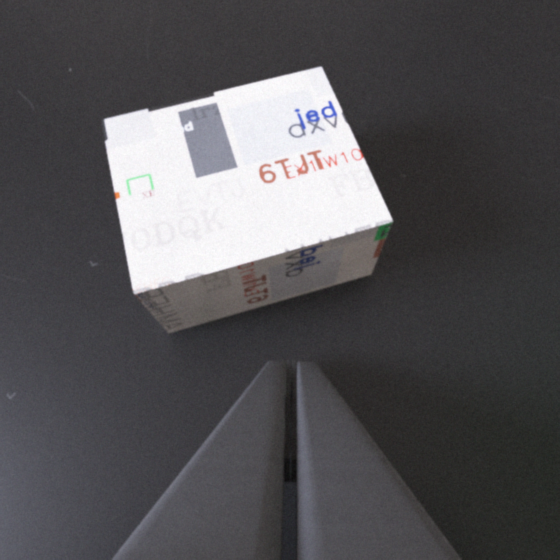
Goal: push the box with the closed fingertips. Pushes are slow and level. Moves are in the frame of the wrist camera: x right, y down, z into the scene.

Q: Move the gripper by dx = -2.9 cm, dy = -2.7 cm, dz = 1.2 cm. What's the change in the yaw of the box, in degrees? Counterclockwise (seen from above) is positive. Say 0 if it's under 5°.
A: -20
